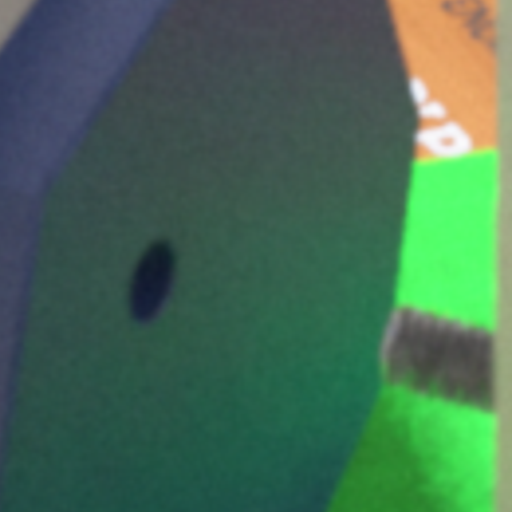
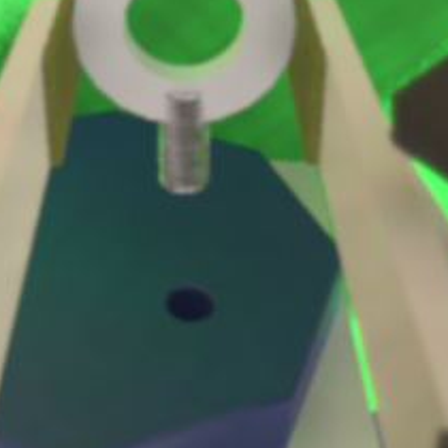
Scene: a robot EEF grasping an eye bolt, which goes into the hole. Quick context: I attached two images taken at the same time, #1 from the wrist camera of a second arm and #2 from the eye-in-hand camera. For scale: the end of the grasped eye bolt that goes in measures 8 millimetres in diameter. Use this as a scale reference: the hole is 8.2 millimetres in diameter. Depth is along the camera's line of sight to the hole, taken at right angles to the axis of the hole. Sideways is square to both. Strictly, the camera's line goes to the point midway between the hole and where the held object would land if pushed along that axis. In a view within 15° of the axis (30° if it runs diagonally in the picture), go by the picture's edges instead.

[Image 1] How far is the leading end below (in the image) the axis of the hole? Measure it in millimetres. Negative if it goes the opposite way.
-1.3
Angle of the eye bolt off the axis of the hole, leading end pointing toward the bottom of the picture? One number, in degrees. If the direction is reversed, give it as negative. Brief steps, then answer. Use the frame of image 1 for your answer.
Leading end at [395, 343]
10 mm back along its center line: [497, 372]
If it were straight, that would be at [495, 373]
The difference has a component of 1.5 px toward the top of the picture
At about 11.45 px/mm, that's 1.5 / 11.45 = 0.1 mm
Its tail end leans asin(0.1 / 10) = 1° that way, so its leading end points toward the bottom of the picture
Answer: 1
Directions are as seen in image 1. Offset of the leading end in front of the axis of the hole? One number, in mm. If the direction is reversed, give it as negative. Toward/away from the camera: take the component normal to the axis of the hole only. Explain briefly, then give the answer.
Image 1: leading end at [395, 343], hole at [153, 282]
Image 2: leading end at [184, 179], hole at [190, 302]
Let g be the gap along the axis, d the offset away from image 1's camera, and s the offset downward in image 1
s ≈ -1.3 mm
In image 1 it looks 23.4 mm out along the axis: 0.87 g + 0.49 d = 23.4
In image 2 it looks -2.4 mm across the axis (right is positive): -0.8 d + 0.6 s = -2.4
Solving: g = 25.8 mm, d = 2.0 mm
Answer: -2.0
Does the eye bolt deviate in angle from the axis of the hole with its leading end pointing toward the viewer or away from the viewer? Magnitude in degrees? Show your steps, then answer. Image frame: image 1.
Leading end at [395, 343]
10 mm back along its center line: [497, 372]
If it were straight, that would be at [495, 373]
The difference has a component of 2.0 px away from the viewer
At about 3.37 px/mm, that's 2.0 / 3.37 = 0.6 mm
Its tail end leans asin(0.6 / 10) = 3° that way, so its leading end points toward the viewer
Answer: 3° toward
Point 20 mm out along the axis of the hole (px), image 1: [330, 337]
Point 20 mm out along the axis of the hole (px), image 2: [197, 210]
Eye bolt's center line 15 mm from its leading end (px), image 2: [184, 97]
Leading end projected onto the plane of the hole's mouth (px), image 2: [176, 300]
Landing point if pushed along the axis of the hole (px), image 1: [166, 272]
